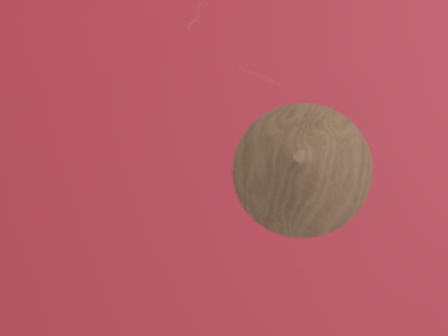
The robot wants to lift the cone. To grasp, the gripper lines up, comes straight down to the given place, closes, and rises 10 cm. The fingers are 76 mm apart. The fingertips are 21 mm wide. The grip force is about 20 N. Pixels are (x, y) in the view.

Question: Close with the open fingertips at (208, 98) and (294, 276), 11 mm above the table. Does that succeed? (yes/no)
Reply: no
